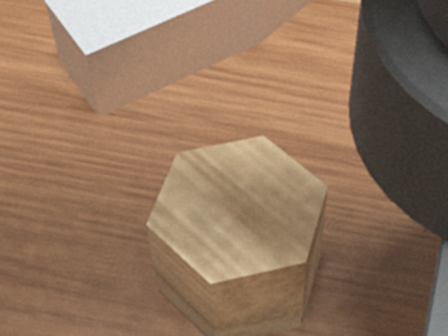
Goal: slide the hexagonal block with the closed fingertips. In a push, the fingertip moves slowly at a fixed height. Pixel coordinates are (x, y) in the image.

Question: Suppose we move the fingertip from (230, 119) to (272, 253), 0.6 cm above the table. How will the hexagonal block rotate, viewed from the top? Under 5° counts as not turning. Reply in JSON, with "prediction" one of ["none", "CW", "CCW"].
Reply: {"prediction": "CW"}

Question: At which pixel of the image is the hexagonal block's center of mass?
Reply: (239, 240)
